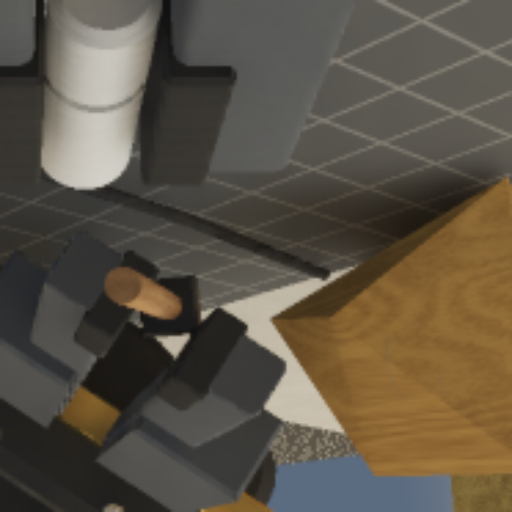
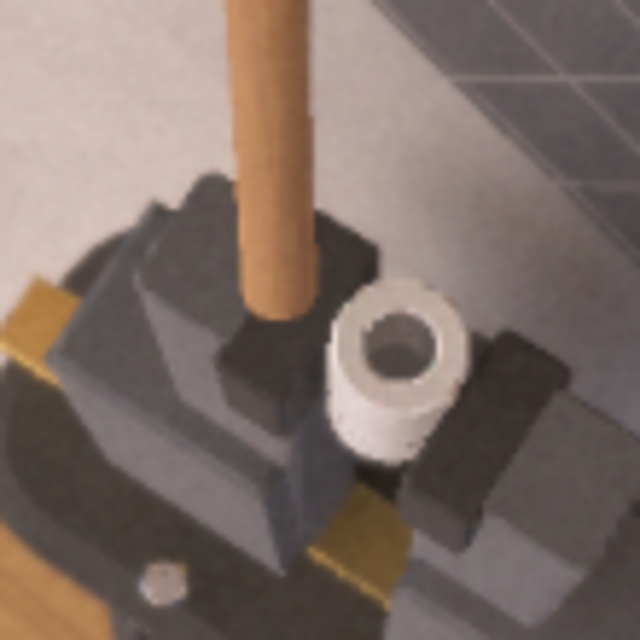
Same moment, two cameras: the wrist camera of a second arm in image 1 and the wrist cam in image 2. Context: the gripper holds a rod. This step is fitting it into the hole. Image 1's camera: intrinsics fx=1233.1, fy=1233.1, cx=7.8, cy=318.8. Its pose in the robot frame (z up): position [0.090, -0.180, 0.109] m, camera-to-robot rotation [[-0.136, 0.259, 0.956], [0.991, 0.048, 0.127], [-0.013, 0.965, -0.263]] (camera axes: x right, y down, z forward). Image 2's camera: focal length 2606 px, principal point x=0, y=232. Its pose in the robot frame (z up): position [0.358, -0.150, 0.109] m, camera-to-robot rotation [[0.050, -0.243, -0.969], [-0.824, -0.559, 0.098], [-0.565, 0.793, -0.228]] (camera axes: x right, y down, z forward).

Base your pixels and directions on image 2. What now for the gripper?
Tilt the rod's back end 24° toward the bottom of the picture, pivoting on its tip. Shift the rod 7 mm right. Then guide it straight in.
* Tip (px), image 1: x=123, y=285
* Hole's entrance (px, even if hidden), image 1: x=83, y=149
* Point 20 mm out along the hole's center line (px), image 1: x=69, y=240
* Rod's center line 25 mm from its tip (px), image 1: x=147, y=296
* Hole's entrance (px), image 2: x=401, y=346
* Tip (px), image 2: x=279, y=290
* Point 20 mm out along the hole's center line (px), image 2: x=412, y=285
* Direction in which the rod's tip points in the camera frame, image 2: [0.11, 0.59, 0.80]
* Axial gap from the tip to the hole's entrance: 22 mm
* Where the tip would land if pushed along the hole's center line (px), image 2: x=283, y=354
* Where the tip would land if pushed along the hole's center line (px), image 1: x=146, y=192

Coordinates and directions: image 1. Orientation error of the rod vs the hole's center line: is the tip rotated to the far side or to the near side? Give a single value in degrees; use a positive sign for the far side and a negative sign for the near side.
-22

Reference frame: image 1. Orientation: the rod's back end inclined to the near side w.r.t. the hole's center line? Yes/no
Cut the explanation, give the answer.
No

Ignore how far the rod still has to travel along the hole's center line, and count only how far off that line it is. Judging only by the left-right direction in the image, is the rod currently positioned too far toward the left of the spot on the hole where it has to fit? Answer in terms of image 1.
No

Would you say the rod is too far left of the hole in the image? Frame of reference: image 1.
No
